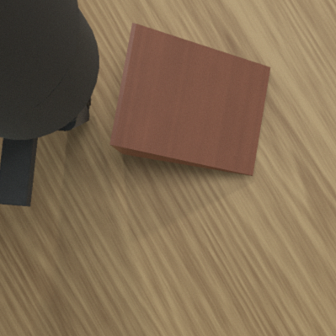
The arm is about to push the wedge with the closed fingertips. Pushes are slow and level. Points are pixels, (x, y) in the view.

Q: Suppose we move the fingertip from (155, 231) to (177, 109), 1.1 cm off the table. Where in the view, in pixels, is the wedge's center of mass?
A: (176, 103)

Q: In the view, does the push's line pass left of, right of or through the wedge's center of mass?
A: Through it

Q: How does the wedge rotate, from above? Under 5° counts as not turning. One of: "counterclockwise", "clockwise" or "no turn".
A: no turn
